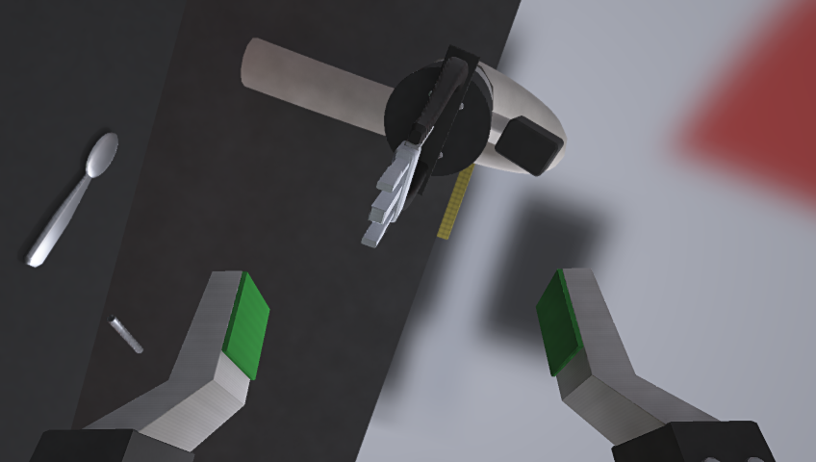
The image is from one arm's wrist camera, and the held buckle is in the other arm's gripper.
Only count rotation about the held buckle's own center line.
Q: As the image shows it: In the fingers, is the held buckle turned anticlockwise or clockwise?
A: anticlockwise
